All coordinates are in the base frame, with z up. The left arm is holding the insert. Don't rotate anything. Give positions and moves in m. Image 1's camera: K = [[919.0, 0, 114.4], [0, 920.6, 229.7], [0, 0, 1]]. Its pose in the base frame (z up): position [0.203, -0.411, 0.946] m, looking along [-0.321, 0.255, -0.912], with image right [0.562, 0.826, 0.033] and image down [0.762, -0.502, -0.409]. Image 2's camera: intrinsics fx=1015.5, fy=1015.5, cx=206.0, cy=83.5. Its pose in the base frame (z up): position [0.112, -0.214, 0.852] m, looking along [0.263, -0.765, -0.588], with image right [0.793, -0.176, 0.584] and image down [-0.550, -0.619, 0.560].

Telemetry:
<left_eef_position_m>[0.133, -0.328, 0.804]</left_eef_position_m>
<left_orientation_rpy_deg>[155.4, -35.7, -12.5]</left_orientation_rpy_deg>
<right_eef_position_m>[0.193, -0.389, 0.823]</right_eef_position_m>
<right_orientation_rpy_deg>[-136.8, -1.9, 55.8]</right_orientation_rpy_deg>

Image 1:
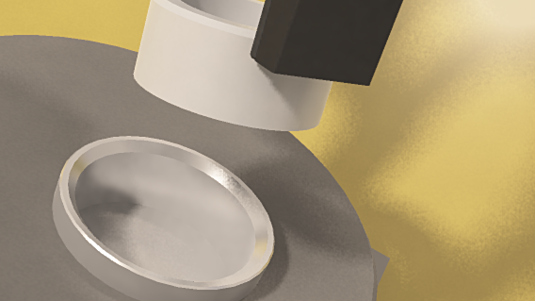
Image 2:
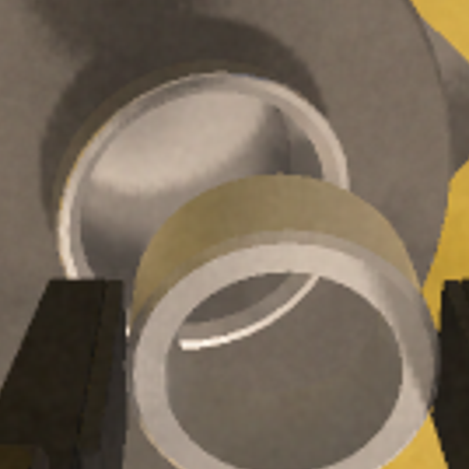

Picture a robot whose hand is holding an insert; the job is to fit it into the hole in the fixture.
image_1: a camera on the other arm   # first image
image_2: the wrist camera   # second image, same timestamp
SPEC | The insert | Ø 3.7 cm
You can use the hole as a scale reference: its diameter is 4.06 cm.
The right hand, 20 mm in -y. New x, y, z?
[0.193, -0.409, 0.823]

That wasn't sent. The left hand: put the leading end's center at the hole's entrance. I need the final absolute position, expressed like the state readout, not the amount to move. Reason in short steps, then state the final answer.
Now at [0.133, -0.328, 0.804]
Move by [0.005, -0.014, -0.025]
x: 0.133 + 0.005 = 0.138
y: -0.328 - 0.014 = -0.342
z: 0.804 - 0.025 = 0.779
Answer: [0.138, -0.342, 0.779]
